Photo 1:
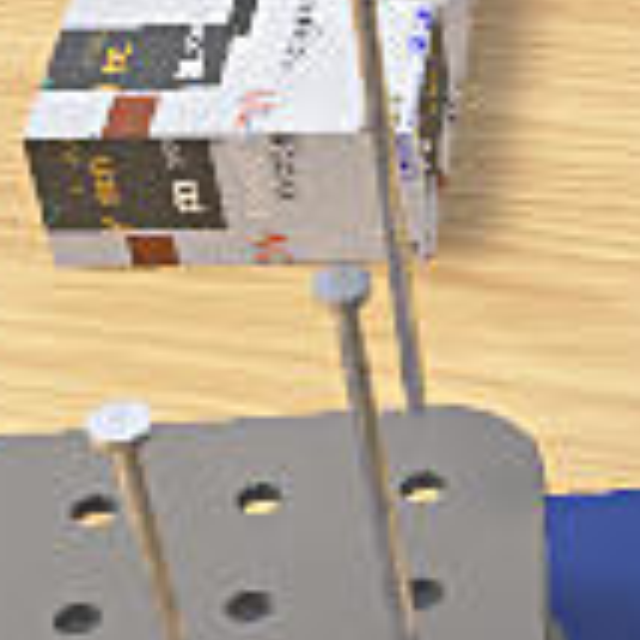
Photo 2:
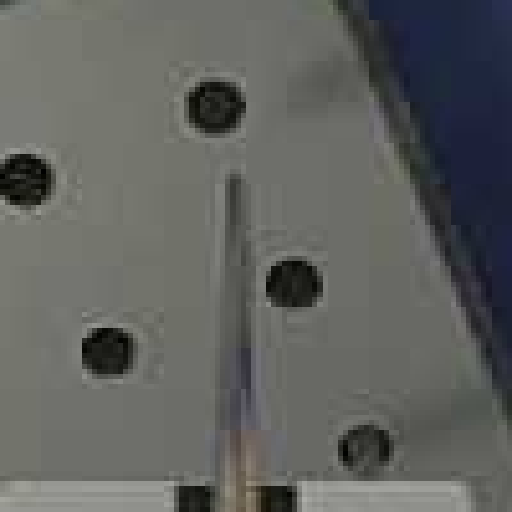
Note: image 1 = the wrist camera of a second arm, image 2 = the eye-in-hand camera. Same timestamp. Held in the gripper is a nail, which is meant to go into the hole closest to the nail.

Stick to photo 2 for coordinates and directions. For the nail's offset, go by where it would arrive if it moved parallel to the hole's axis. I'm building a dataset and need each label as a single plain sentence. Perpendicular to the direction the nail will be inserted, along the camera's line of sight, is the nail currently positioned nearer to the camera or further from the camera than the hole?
It is positioned further from the camera.
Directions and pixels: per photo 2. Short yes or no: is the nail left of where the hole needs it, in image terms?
No
